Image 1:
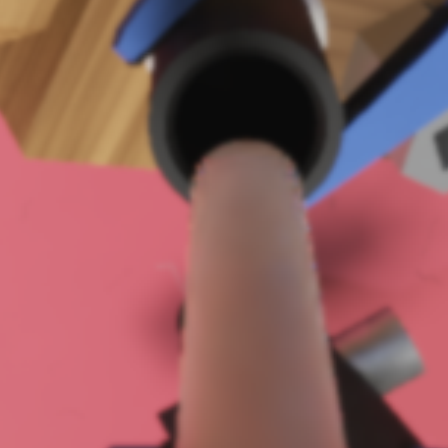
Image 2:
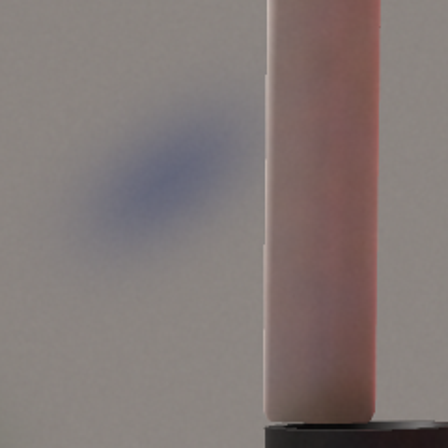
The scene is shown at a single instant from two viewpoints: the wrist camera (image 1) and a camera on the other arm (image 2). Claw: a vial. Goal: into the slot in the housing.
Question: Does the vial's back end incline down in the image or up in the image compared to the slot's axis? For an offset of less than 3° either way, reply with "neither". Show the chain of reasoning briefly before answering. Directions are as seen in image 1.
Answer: Tip at [246, 192]
50 mm back along its center line: [255, 360]
If it were straight, that would be at [267, 373]
The difference has a component of 13.5 px up in the image
At about 12.85 px/mm, that's 13.5 / 12.85 = 1.1 mm
Its back end leans asin(1.1 / 50) = 1° that way, so its tip points down in the image
Final answer: neither

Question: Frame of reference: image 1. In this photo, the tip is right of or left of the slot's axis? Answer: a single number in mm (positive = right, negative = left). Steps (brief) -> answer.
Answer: Tip at [246, 192], slot at [245, 126]
Gap along the axis ≈ 0.3 mm
Pushed straight in, it lands at [246, 191]
Its miss has a component of 0.7 px right
Scale that way ≈ 10.32 px/mm
Offset = 0.7 / 10.32 = 0.1 mm
Final answer: 0.1

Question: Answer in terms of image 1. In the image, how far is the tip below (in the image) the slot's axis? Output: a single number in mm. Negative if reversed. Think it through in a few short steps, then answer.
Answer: Tip at [246, 192], slot at [245, 126]
Gap along the axis ≈ 0.3 mm
Pushed straight in, it lands at [246, 191]
Its miss has a component of 65.0 px down in the image
Scale that way ≈ 9.99 px/mm
Offset = 65.0 / 9.99 = 6.5 mm
Final answer: 6.5
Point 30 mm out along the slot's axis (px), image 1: [257, 212]
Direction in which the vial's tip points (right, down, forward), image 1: [0.00, -0.24, 0.97]
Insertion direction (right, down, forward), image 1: [-0.02, -0.26, 0.97]
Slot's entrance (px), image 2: [367, 425]
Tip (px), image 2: [319, 421]
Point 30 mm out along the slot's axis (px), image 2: [362, 101]
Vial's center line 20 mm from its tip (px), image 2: [321, 213]
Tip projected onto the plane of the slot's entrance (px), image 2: [319, 424]

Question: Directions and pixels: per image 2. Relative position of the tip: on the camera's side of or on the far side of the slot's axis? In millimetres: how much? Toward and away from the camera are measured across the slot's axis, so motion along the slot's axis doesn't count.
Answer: 4.7 mm to the far side

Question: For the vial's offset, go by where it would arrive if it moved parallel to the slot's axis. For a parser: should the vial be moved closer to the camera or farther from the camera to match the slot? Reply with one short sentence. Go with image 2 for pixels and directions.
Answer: It should be moved closer to the camera.
